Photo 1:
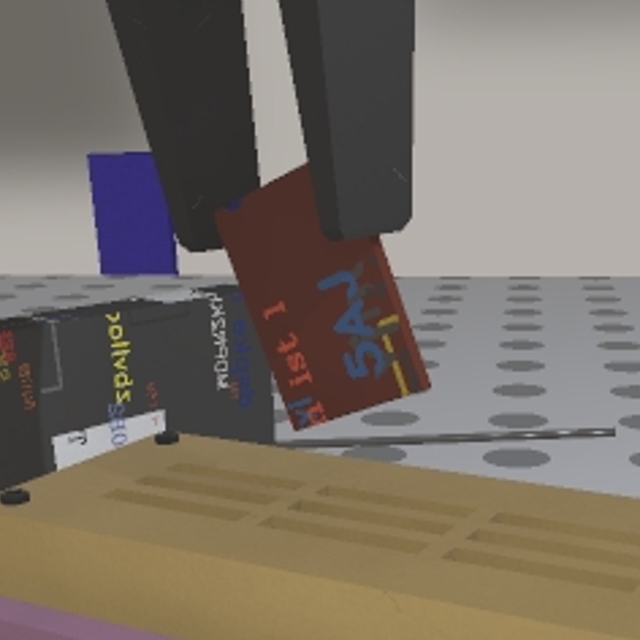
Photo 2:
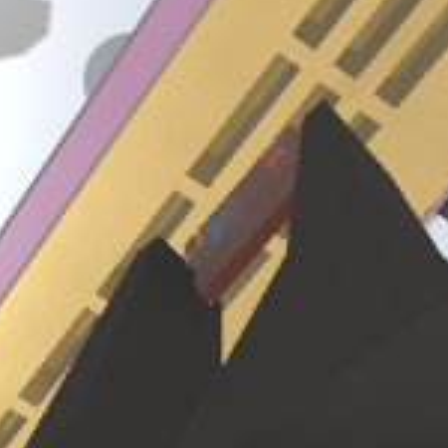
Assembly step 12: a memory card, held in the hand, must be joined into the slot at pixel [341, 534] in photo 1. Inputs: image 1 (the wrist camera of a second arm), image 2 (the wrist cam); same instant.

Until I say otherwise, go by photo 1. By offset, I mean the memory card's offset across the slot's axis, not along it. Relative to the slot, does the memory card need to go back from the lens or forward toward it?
Forward toward the lens, 2.0 mm.
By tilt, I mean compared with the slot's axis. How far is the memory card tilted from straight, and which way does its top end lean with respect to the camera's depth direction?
11.5 degrees, top end away from the camera
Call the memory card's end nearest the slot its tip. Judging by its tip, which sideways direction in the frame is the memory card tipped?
Right
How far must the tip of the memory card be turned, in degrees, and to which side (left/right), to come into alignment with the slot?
18.4 degrees, left
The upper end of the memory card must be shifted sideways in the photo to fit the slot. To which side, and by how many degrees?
Right, 18.4°
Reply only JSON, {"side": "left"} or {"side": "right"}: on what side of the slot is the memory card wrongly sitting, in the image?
{"side": "right"}
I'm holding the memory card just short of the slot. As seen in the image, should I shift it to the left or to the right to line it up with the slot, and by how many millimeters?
To the left, 3.2 mm
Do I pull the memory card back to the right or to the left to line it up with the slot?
left
